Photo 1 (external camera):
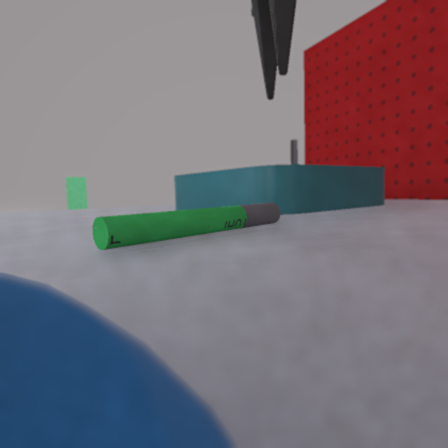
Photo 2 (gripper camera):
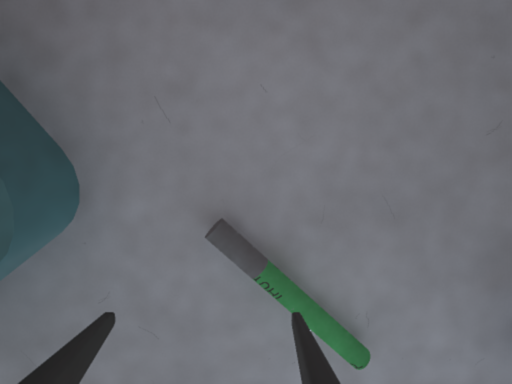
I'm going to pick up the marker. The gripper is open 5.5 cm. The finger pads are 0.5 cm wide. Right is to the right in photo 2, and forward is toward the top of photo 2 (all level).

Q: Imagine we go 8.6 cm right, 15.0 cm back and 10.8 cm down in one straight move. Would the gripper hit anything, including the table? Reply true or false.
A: true
